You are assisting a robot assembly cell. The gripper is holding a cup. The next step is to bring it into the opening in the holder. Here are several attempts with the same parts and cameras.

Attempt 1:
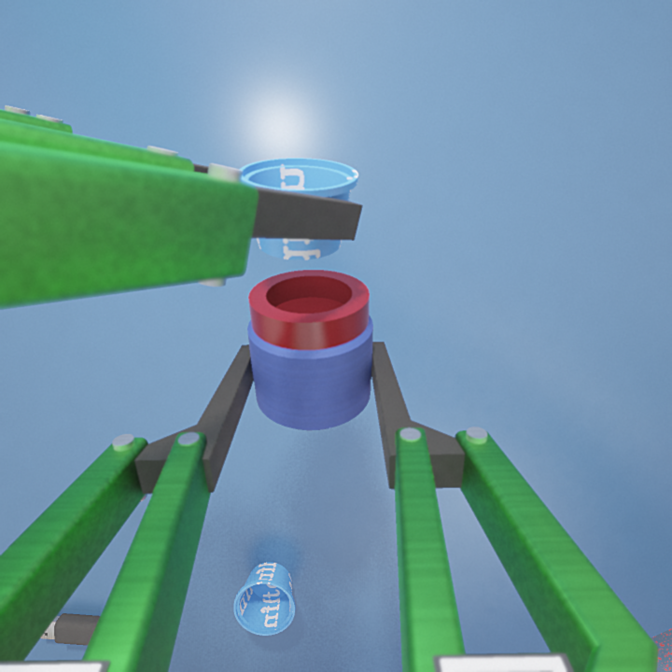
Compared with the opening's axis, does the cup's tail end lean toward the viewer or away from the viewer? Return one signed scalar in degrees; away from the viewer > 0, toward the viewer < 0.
-4
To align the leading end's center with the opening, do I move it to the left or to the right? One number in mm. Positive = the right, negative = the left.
+2.1

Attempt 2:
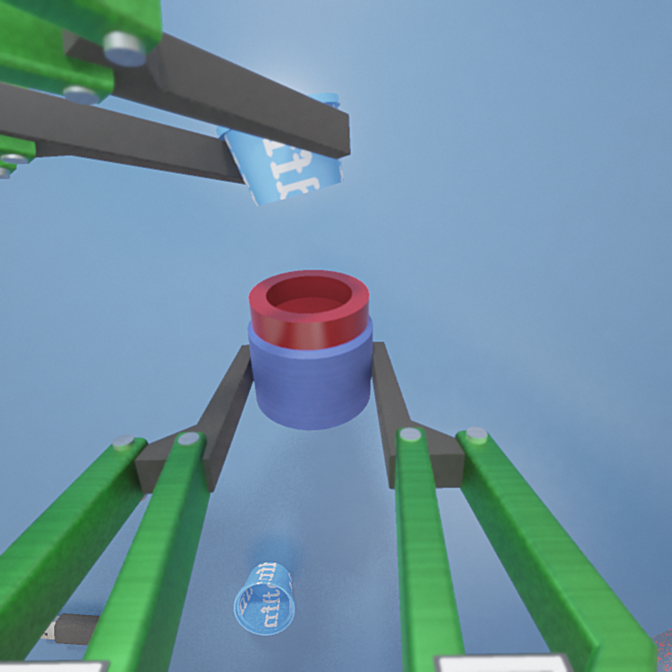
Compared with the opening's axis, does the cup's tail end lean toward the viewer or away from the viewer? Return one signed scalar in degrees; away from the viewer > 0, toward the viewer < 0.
+13
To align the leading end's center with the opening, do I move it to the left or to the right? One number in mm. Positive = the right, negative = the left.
+1.4

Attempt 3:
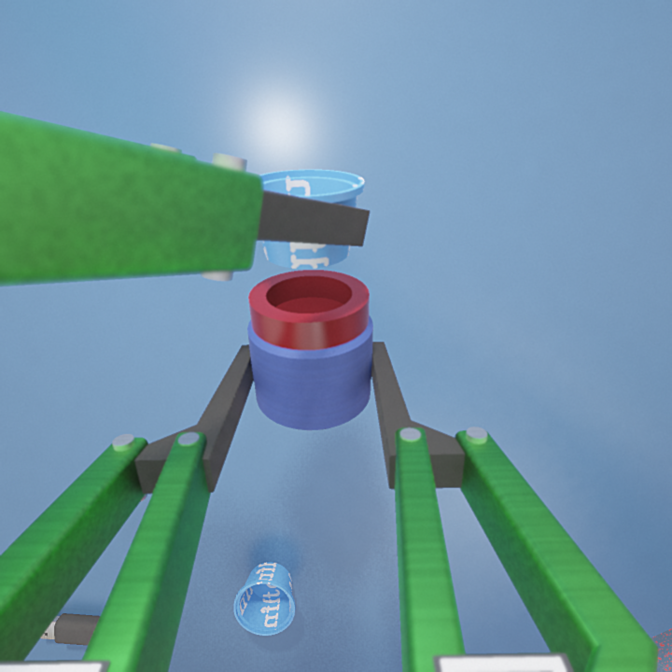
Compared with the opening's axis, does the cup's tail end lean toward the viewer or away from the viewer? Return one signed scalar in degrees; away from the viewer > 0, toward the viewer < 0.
0
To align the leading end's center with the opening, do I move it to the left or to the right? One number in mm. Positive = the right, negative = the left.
0.0

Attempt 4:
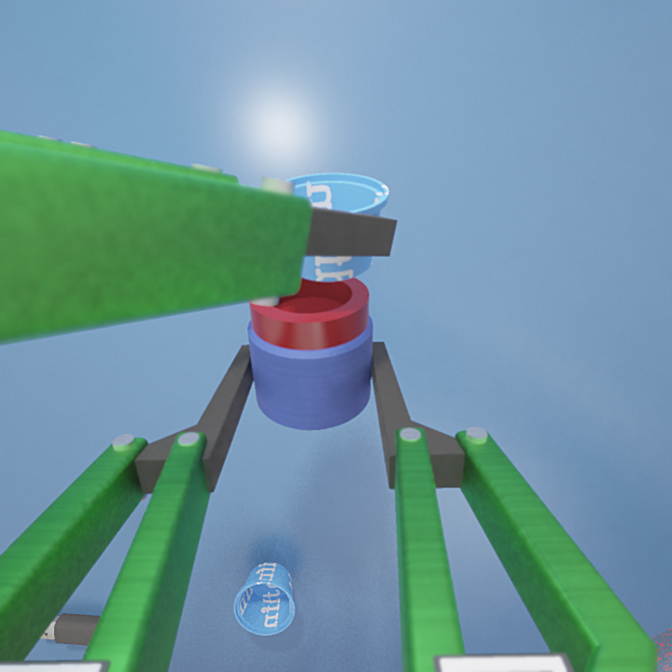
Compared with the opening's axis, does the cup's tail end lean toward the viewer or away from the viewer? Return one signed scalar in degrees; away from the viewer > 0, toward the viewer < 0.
-5
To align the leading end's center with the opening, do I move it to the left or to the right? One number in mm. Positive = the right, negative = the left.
-6.6

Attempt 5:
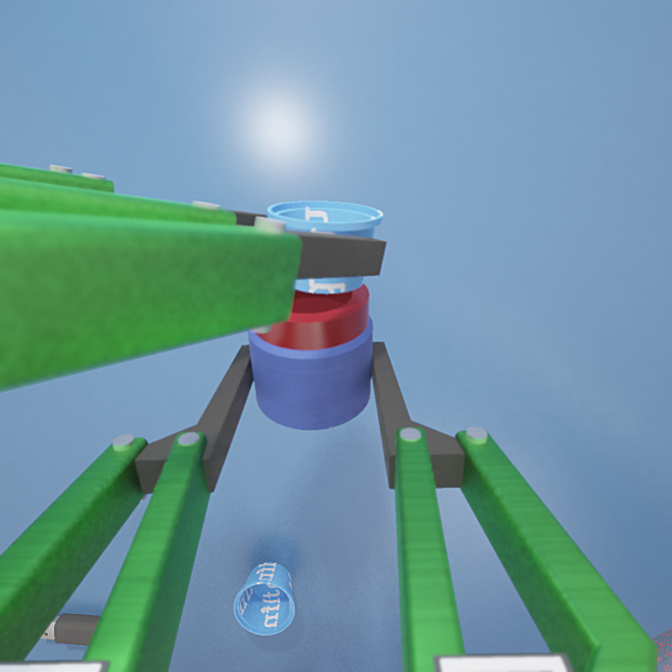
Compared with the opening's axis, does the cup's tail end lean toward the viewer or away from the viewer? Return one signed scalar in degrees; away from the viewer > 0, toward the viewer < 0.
+5
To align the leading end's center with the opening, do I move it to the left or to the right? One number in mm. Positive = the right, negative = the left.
-4.4

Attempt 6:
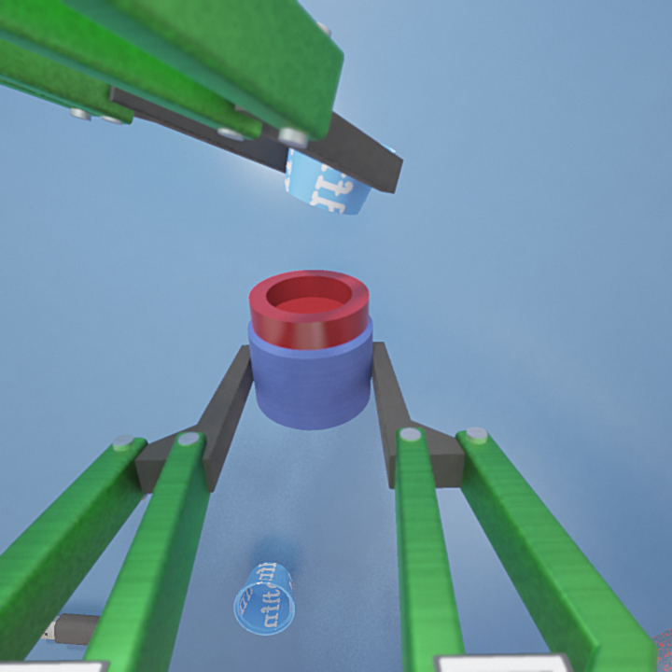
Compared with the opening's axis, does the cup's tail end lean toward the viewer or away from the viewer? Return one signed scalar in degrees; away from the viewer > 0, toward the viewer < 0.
+2
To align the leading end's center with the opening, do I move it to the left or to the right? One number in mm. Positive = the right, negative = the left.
-5.2

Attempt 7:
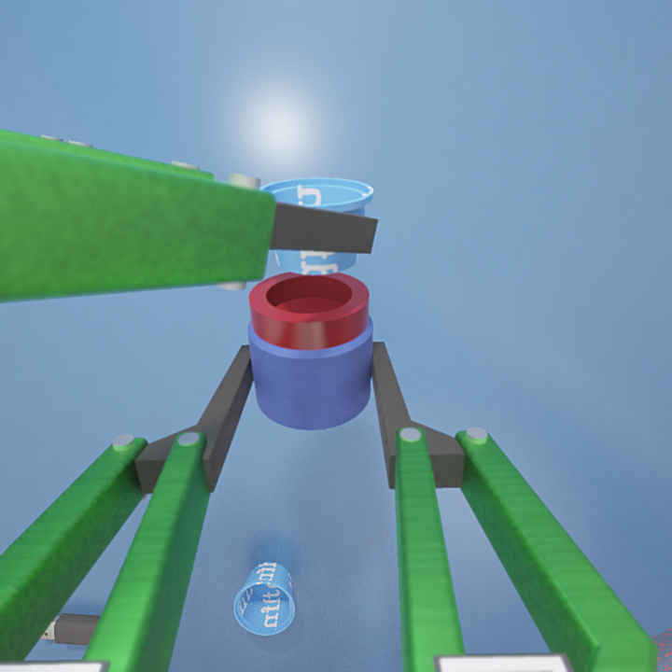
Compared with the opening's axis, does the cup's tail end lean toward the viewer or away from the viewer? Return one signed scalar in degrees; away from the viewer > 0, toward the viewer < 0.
0
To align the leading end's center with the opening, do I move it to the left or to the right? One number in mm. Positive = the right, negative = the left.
-2.9

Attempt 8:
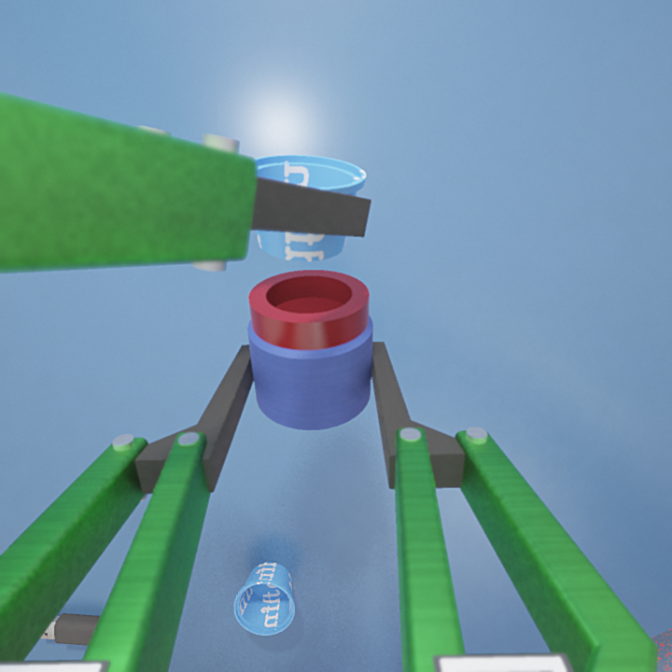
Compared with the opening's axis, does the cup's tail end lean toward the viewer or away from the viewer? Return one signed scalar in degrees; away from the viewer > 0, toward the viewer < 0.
-4
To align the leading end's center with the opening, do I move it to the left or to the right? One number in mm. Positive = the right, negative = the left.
+1.5
